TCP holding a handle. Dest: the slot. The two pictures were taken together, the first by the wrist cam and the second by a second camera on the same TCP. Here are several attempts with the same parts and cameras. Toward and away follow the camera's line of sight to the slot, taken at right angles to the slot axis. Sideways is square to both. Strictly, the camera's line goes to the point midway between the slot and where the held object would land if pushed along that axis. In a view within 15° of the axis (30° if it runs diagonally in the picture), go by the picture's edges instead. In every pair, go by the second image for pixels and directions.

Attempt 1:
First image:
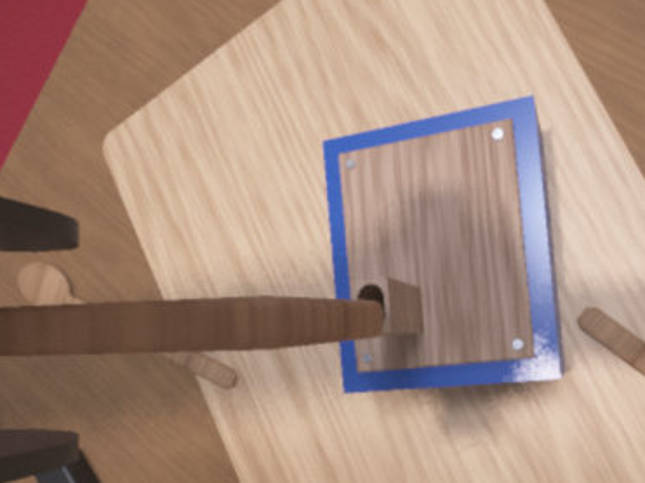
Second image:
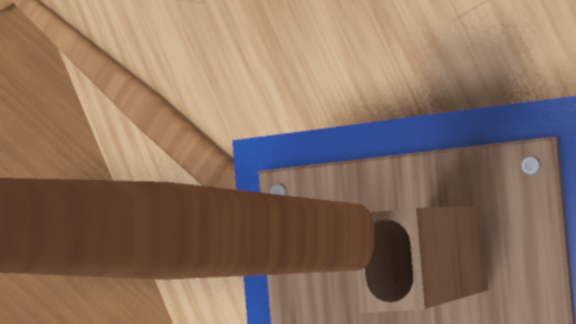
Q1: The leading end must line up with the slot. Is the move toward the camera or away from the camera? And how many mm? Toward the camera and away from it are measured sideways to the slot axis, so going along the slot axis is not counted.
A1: toward, 2.8 mm
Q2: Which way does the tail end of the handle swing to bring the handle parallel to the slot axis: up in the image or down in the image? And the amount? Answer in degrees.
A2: down, 3°
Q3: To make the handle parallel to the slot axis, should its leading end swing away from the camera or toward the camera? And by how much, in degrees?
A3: toward, 2°
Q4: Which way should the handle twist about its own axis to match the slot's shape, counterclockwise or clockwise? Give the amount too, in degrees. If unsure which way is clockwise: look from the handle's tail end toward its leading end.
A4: counterclockwise, 5°

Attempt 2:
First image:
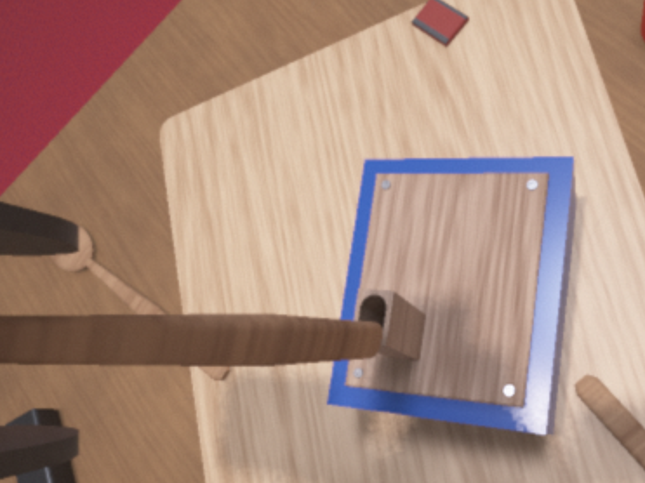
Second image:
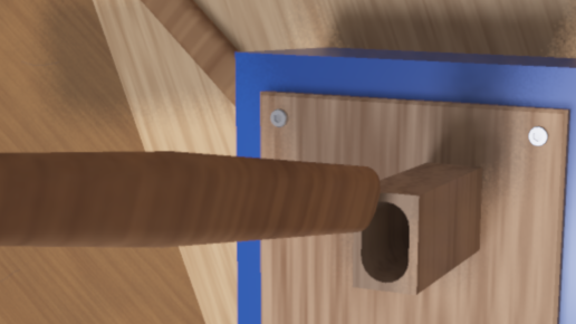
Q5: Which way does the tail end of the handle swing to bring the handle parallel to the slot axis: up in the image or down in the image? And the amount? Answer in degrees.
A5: down, 8°
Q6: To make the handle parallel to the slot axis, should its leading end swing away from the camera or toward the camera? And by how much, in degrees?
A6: toward, 5°
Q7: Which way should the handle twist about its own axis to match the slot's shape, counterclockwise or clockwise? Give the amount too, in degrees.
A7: counterclockwise, 11°

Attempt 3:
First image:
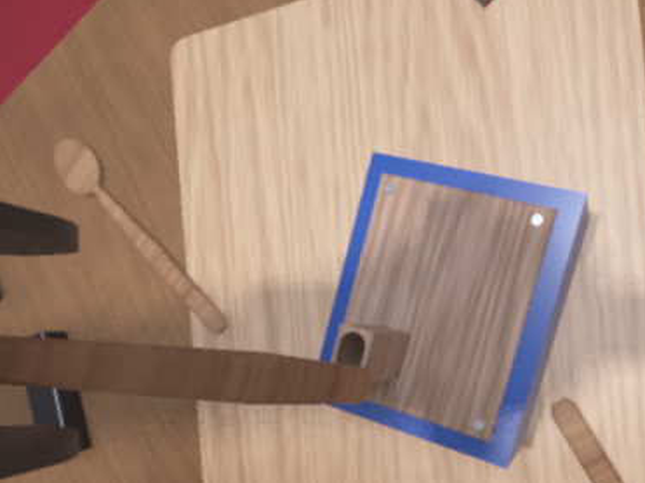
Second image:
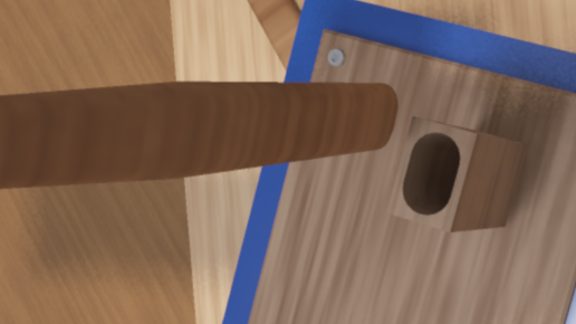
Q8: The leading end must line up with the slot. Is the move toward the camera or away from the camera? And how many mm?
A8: toward, 8.3 mm
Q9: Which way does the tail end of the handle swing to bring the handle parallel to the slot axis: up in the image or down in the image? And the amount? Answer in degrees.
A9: up, 6°
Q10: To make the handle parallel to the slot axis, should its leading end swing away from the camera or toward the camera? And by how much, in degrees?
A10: away, 1°
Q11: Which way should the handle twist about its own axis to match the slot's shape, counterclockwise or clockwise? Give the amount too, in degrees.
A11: 0°

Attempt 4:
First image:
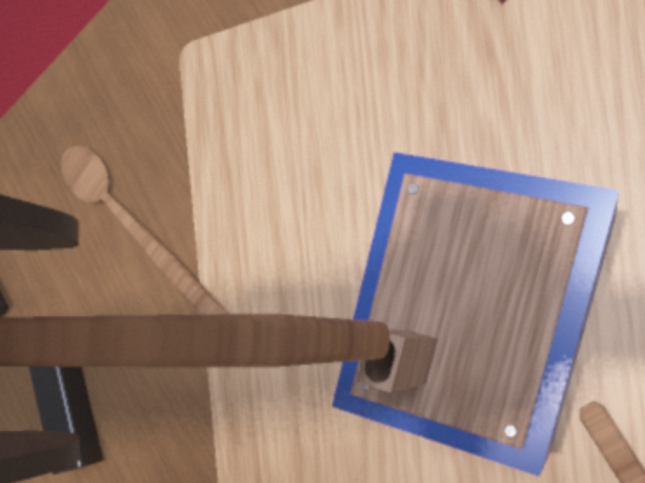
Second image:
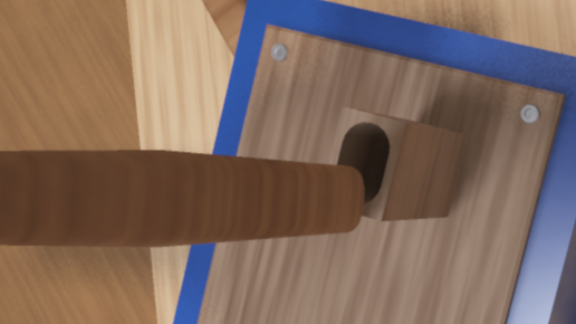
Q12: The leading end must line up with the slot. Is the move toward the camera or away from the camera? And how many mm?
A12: toward, 1.1 mm
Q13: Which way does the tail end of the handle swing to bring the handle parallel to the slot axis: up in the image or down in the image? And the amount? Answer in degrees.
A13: 0°
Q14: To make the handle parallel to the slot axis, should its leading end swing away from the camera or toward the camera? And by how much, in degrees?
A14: toward, 1°
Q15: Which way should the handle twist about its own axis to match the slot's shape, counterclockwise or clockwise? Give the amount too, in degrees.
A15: clockwise, 10°

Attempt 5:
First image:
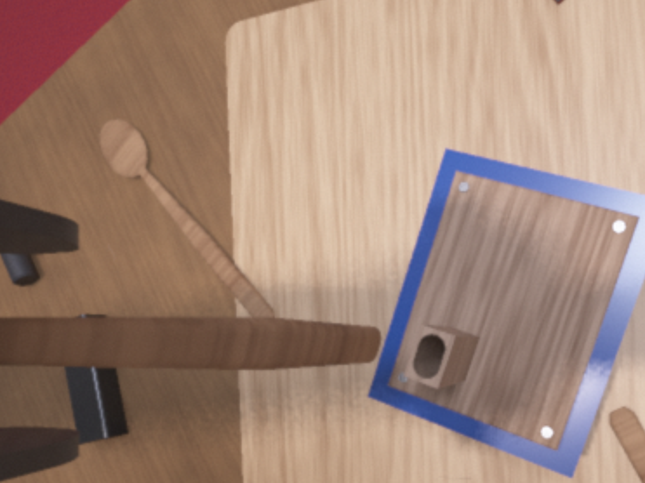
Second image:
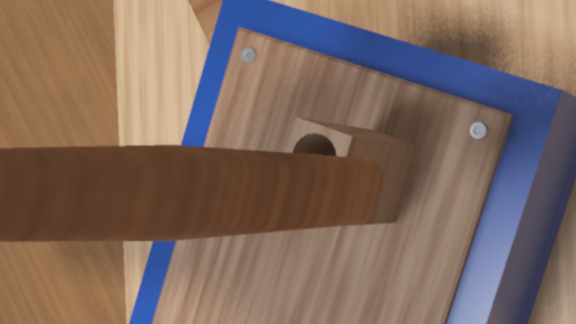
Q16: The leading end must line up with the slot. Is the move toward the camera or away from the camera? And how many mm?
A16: away, 15.8 mm
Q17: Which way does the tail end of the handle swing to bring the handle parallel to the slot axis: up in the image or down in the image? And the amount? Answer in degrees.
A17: up, 1°
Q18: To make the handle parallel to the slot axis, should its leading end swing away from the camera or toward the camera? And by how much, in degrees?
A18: 0°
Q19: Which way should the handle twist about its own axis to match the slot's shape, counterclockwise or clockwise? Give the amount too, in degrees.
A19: clockwise, 3°

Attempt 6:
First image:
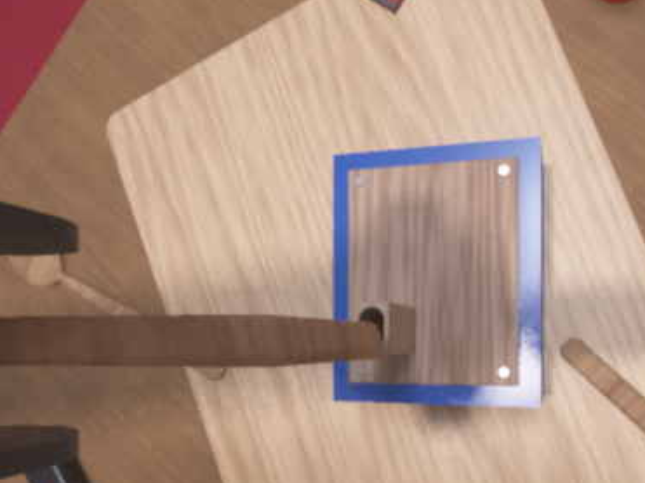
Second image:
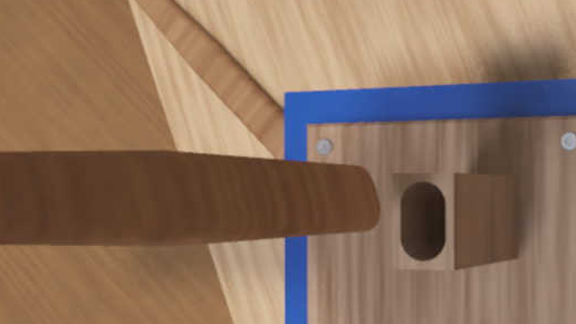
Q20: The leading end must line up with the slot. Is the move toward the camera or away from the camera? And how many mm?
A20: toward, 5.3 mm
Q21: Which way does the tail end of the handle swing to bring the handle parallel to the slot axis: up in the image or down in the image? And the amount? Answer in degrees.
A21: 0°
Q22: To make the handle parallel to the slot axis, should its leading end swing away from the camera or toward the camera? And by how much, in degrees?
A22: toward, 4°
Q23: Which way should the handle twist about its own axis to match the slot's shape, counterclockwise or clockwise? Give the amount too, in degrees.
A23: clockwise, 16°
